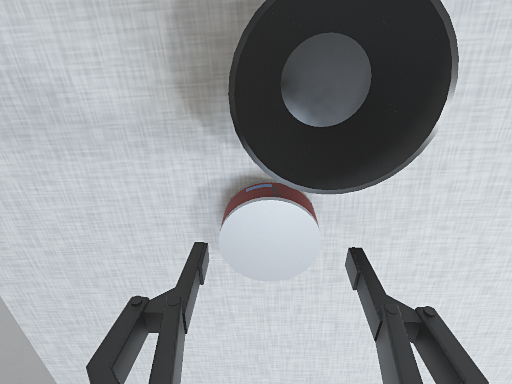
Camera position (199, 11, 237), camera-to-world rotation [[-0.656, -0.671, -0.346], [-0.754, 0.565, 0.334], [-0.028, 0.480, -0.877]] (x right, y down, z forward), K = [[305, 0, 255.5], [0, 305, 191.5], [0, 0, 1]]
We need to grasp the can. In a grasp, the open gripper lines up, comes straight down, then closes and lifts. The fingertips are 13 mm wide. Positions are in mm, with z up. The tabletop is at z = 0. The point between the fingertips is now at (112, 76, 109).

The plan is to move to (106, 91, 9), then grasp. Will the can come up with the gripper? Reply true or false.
false

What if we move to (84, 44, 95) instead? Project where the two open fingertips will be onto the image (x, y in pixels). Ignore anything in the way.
(286, 237) and (415, 242)

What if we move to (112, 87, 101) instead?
(198, 252) and (327, 257)

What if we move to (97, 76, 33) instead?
(238, 199) and (334, 202)

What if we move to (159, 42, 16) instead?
(216, 104) and (320, 107)

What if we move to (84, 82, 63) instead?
(240, 238) and (345, 241)

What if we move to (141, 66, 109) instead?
(182, 206) and (331, 210)
